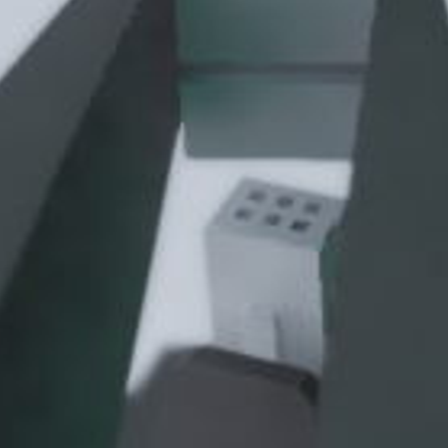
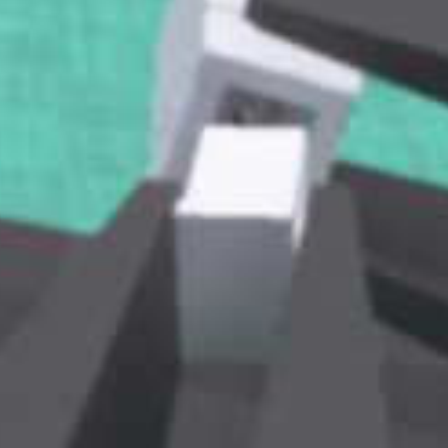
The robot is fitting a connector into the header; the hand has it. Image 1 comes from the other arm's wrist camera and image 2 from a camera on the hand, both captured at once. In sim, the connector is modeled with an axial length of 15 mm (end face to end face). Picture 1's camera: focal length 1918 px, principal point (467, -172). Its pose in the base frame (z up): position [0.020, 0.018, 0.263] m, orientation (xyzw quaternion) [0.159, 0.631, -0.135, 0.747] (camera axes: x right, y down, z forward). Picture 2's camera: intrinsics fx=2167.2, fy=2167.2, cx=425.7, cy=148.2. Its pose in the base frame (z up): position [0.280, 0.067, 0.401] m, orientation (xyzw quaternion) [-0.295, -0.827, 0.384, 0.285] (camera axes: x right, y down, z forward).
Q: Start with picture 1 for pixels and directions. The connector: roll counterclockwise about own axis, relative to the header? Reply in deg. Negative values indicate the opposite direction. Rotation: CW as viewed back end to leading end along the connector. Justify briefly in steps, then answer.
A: Across its leading end, its midline runs from (221, 198) to (336, 223)
Matched to the header, that would run from (215, 211) to (341, 210)
So it's rolled about 19° counterclockwise
Answer: +19

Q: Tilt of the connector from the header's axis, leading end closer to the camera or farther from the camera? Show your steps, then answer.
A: Leading end at (278, 210)
10 mm back along its center line: (285, 305)
If it were straight, that would be at (281, 312)
The difference has a component of 6.8 px farther from the camera
At about 6.84 px/mm, that's 6.8 / 6.84 = 1.0 mm
Its back end leans asin(1.0 / 10) = 6° that way, so its leading end points closer to the camera
Answer: closer

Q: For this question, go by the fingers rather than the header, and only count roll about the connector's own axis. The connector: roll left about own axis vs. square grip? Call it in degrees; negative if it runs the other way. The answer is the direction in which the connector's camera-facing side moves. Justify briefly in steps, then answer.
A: Across its leading end, its midline runs from (221, 198) to (336, 223)
Square in the fingers, that would run from (221, 198) to (336, 223)
So it's rolled about 0°
Answer: 0

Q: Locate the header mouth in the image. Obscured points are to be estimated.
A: (293, 123)

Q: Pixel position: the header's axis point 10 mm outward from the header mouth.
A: (296, 229)

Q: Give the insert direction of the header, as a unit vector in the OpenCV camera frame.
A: [0.01, -0.94, -0.35]

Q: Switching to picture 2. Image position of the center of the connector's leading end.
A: (256, 188)

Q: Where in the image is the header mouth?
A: (252, 154)

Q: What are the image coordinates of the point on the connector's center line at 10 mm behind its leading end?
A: (243, 253)

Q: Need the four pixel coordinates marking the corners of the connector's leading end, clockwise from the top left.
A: (205, 125), (305, 128), (306, 250), (209, 247)

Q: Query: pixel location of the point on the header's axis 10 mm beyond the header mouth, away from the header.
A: (252, 215)

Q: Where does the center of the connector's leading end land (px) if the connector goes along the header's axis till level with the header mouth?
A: (256, 138)

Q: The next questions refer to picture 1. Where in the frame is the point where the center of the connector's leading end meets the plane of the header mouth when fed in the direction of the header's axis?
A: (275, 122)
